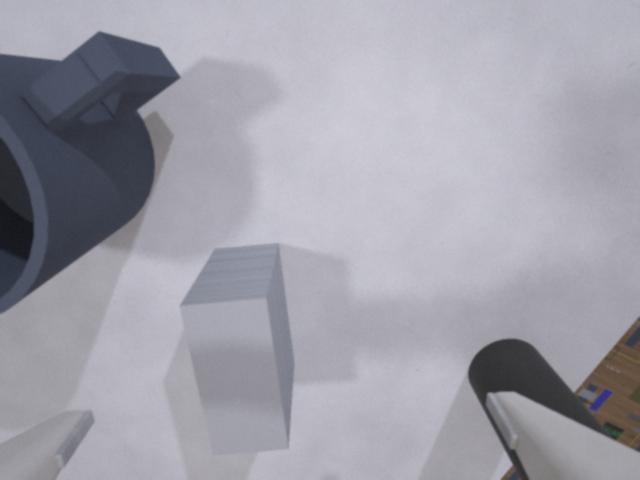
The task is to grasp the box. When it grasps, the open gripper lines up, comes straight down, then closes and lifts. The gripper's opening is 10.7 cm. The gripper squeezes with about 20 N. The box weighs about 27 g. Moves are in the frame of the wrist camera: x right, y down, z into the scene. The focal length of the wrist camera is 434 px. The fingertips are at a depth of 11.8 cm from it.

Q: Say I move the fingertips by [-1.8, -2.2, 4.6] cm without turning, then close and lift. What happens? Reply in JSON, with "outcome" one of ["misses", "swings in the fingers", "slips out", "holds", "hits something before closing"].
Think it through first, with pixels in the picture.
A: Open fingertips: [108, 307] and [391, 295]
Their height above the table: 4.1 cm
Way in: clear.
The fingers overlap it by 1.5 cm from their tips.
Width at the pads: 2.9 cm
Once gripped, the pads press on it head-on.
Weight: about 27 g
Center of mass: [248, 340], 2.5 cm horizontally from the middle of where it's gripped
The pads can hold that.
Answer: {"outcome": "holds"}

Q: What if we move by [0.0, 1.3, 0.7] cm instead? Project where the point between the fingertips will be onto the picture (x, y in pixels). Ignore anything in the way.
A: [291, 442]

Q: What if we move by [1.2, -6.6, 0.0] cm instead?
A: [332, 164]

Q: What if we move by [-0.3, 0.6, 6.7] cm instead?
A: [293, 361]

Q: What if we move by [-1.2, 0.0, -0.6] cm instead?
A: [242, 415]
